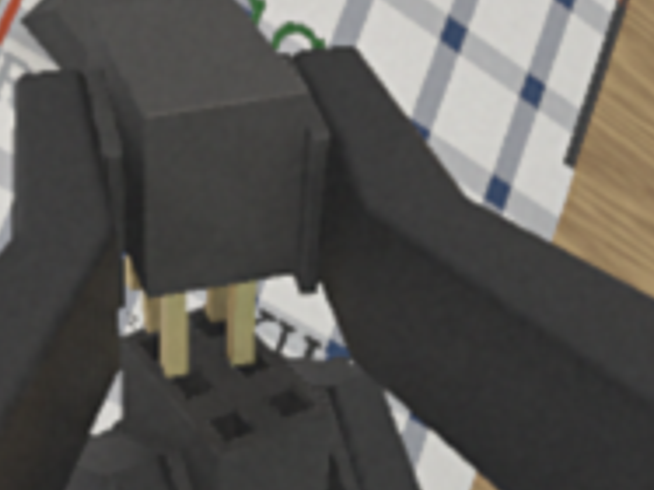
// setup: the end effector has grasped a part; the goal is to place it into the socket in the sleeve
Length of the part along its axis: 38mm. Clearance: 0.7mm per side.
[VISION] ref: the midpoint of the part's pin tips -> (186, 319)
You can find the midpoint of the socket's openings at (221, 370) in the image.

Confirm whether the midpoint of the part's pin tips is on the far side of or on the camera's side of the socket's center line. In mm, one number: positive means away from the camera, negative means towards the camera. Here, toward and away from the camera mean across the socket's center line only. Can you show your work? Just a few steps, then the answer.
Tip at (186, 319), socket at (221, 370)
Gap along the axis ≈ 6.6 mm
Pushed straight in, it lands at (185, 359)
Its miss has a component of 9.7 px away from the camera
Scale that way ≈ 5.47 px/mm
Offset = 9.7 / 5.47 = 1.8 mm
Answer: +1.8

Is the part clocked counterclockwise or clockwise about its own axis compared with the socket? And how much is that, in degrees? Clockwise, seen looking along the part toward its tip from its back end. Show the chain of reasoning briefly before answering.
Across its tip, its midline runs from (145, 325) to (227, 312)
Matched to the socket, that would run from (149, 332) to (222, 305)
So it's rolled about 15° clockwise
Answer: clockwise, 15°

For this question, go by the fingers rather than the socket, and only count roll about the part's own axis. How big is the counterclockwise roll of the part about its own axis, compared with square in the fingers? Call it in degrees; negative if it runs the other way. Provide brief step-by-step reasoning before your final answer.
Across its tip, its midline runs from (145, 325) to (227, 312)
Square in the fingers, that would run from (144, 322) to (228, 316)
So it's rolled about 8° counterclockwise
Answer: +8

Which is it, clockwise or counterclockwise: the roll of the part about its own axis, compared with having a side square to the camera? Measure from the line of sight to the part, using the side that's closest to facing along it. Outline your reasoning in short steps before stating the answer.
Across its tip, its midline runs from (145, 325) to (227, 312)
Square to the camera, that would run from (143, 317) to (229, 320)
So it's rolled about 18° counterclockwise
Answer: counterclockwise

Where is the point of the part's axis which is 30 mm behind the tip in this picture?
(188, 112)

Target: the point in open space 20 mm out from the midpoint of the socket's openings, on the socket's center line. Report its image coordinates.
(225, 242)

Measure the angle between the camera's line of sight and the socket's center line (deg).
47°

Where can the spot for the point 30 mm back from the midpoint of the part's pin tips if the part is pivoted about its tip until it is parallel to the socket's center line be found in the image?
(188, 112)

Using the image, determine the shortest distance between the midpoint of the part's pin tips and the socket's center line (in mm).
4.8 mm
